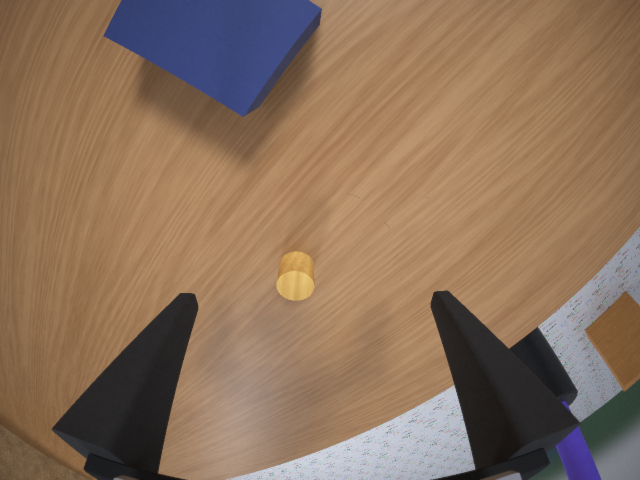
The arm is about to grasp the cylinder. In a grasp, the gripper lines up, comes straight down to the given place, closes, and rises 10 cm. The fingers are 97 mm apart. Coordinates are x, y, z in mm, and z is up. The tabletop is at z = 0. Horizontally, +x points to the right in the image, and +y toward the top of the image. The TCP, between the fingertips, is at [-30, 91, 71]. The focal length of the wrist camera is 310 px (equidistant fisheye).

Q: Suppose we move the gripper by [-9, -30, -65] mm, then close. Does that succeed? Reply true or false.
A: true

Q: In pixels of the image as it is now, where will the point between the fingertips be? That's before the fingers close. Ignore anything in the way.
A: [300, 269]

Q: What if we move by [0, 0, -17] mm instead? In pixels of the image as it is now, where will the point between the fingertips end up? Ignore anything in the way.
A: [314, 276]

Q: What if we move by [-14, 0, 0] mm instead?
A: [279, 302]

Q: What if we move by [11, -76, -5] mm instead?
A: [334, 391]

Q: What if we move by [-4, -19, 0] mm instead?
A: [306, 333]

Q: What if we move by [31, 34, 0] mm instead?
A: [405, 223]

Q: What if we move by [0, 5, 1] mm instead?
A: [314, 293]

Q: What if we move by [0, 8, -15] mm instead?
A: [313, 262]
